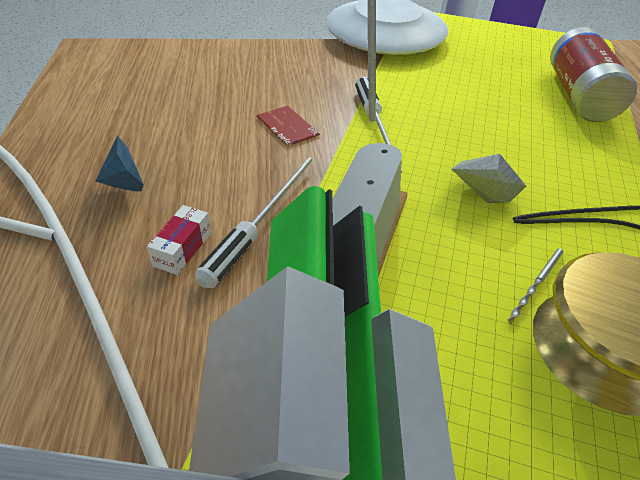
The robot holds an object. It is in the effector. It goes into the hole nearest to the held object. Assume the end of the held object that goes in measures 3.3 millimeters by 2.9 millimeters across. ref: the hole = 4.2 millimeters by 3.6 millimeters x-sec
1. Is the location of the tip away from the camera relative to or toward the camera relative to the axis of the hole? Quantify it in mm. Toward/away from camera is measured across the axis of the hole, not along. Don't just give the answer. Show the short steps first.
Tip at (372, 120), hole at (370, 182)
Gap along the axis ≈ 37.9 mm
Pushed straight in, it lands at (372, 187)
Its miss has a component of 5.0 px toward the camera
Scale that way ≈ 1.19 px/mm
Offset = 5.0 / 1.19 = 4.2 mm
Answer: toward, 4.2 mm
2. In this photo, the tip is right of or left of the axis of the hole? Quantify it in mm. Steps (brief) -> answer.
Tip at (372, 120), hole at (370, 182)
Gap along the axis ≈ 37.9 mm
Pushed straight in, it lands at (372, 187)
Its miss has a component of 2.5 px right
Scale that way ≈ 1.98 px/mm
Offset = 2.5 / 1.98 = 1.3 mm
Answer: right, 1.3 mm
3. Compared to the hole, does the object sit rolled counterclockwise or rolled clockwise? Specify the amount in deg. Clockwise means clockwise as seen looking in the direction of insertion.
Hard to tell from this view: somewhere between 35 degrees clockwise and 24 degrees counterclockwise. I'd look again from closer, or from another side.
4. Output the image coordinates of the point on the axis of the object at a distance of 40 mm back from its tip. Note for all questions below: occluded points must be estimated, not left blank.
(371, 30)
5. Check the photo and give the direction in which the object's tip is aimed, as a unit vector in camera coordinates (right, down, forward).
[0.08, 0.72, 0.69]
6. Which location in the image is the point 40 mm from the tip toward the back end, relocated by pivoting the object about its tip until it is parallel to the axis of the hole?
(371, 30)
